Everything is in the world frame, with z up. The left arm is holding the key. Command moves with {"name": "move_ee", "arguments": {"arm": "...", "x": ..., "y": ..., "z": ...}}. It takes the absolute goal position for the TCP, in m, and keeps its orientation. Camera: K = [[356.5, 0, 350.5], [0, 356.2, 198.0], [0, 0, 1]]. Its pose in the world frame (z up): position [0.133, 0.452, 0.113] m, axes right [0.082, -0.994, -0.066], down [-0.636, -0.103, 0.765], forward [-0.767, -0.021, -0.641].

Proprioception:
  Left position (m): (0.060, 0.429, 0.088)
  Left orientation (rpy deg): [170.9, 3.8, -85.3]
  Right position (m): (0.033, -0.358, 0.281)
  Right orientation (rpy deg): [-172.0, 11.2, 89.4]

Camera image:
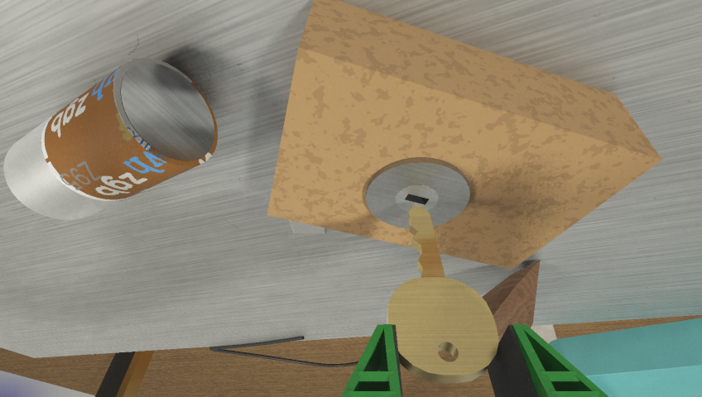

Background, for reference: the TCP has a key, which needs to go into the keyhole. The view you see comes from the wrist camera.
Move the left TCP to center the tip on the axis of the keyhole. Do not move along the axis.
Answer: {"name": "move_ee", "arguments": {"arm": "left", "x": 0.061, "y": 0.429, "z": 0.088}}
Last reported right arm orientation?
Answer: [-172.0, 11.2, 89.4]
